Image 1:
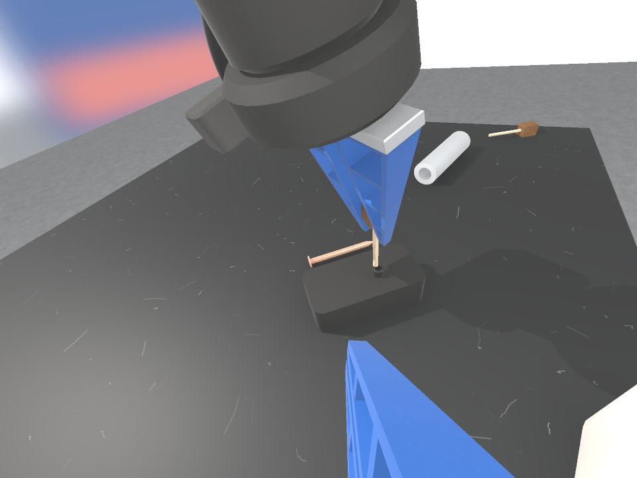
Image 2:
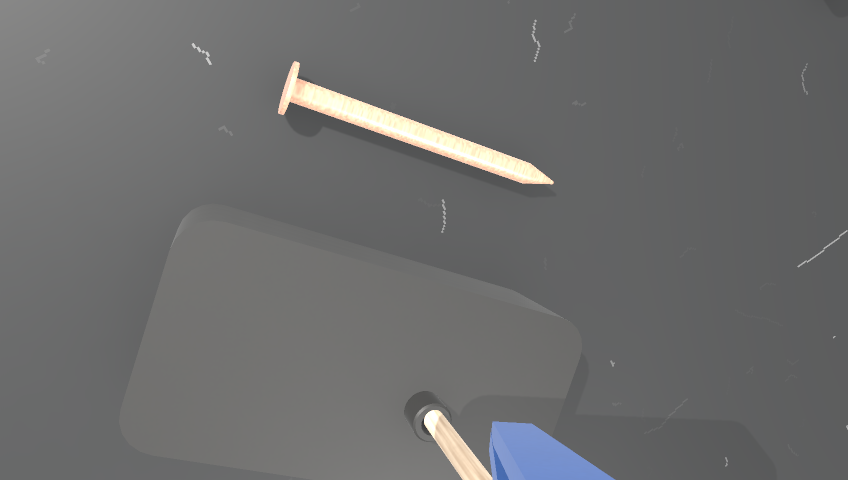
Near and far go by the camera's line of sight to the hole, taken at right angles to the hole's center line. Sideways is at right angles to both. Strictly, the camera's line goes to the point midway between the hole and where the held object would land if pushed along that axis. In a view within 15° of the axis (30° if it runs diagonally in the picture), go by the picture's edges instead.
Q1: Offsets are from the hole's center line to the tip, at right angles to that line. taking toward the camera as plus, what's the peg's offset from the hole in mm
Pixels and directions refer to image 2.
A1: +2.2 mm
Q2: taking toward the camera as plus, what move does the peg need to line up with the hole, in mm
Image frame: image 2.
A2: -2.2 mm
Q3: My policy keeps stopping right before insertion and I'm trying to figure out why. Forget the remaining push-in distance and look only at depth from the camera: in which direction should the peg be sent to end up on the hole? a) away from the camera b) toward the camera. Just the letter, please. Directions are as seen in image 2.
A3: a
